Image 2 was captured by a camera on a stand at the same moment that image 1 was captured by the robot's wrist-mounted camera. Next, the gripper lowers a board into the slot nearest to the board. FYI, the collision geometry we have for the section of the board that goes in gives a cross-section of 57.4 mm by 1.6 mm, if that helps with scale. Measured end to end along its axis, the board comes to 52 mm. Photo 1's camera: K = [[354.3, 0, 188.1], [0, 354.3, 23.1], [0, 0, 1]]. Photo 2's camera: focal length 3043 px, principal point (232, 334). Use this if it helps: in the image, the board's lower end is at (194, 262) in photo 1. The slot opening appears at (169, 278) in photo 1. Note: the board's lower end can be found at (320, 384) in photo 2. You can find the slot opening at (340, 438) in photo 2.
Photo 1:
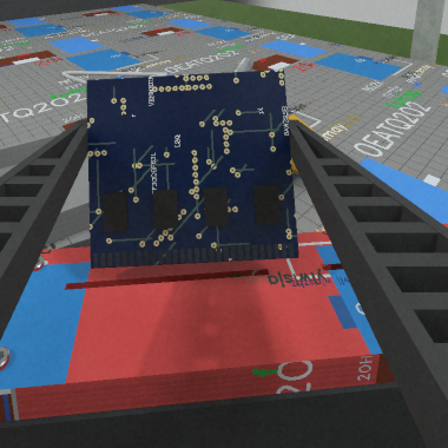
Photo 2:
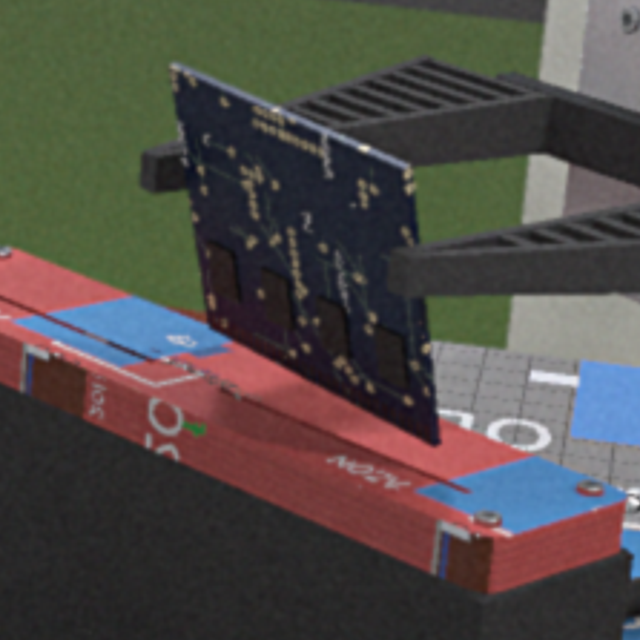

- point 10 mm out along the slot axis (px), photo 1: (168, 249)
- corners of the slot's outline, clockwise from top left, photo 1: (68, 283), (265, 268), (267, 274), (66, 289)
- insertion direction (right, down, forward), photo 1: [0.00, 0.98, 0.21]
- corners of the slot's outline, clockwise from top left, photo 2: (217, 390), (225, 388), (471, 490), (463, 492)
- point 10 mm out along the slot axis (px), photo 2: (345, 381)
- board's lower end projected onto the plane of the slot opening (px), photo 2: (316, 424)
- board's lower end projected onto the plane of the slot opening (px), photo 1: (194, 282)
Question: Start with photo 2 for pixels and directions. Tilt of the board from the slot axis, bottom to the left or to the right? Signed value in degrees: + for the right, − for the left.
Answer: 11
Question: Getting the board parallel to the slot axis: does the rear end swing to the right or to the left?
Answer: right
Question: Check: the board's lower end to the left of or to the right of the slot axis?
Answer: left
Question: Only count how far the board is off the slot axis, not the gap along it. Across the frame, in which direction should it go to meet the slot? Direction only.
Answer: right
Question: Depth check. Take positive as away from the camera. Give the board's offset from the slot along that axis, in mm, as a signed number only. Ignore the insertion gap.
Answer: +6.1
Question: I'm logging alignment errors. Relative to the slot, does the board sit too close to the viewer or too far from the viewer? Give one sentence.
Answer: It sits too far from the viewer.
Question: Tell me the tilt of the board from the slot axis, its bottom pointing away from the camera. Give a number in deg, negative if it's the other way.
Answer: 15
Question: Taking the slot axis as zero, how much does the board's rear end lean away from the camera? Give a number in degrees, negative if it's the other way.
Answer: -15
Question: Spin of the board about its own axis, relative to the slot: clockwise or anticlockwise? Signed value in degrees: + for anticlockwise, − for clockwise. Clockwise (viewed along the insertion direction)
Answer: -5
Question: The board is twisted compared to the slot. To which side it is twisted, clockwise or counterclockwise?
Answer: Clockwise
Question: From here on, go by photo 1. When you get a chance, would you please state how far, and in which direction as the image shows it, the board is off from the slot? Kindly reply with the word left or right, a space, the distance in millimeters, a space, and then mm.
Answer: right 7.2 mm
